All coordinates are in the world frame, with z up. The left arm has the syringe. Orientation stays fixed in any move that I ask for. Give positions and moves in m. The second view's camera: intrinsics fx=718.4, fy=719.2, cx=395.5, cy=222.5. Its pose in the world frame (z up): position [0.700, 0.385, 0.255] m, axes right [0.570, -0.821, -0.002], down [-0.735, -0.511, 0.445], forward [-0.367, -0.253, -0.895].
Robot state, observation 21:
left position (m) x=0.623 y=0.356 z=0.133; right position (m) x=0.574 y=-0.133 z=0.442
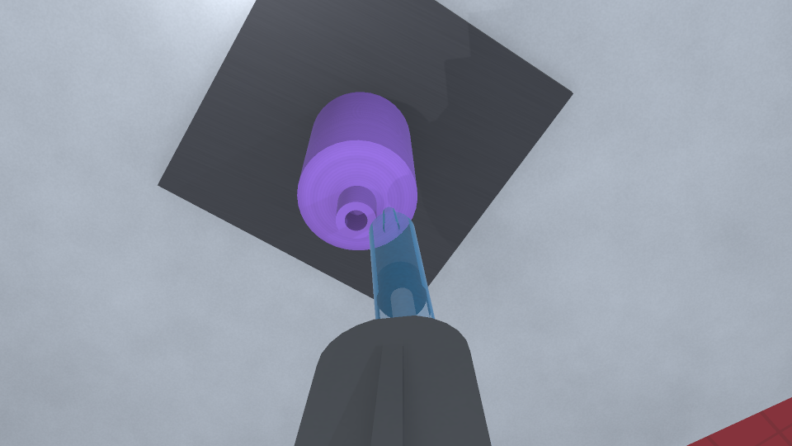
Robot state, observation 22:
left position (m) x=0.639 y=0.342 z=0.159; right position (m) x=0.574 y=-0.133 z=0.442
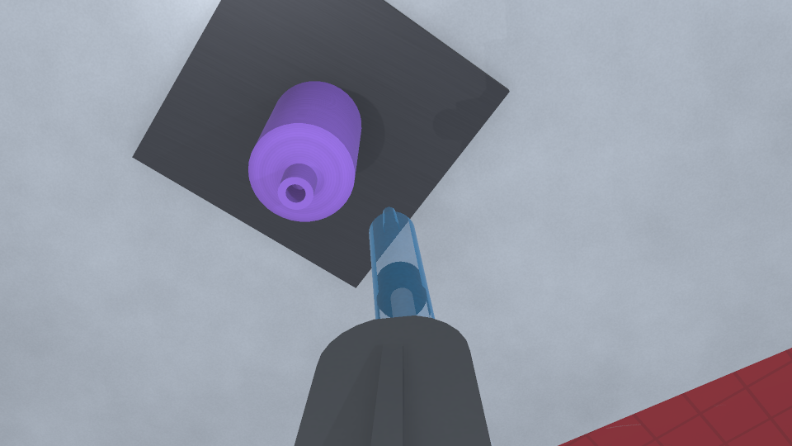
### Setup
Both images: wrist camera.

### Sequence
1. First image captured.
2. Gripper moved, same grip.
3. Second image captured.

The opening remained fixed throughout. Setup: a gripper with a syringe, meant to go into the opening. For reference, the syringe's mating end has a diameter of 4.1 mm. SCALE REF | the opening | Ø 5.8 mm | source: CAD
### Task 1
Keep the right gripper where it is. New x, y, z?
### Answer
x=0.574 y=-0.133 z=0.442
